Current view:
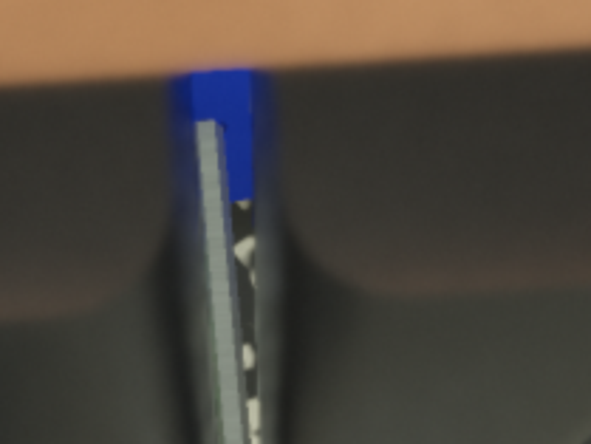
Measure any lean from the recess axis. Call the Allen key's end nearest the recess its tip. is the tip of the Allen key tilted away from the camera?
no
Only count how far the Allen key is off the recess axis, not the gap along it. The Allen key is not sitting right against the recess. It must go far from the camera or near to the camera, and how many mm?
Far from the camera, by 3.6 mm.
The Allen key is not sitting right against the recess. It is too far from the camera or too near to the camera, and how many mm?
Too near to the camera, by 3.6 mm.
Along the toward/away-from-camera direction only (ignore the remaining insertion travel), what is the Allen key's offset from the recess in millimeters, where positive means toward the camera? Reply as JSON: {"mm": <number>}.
{"mm": 3.6}
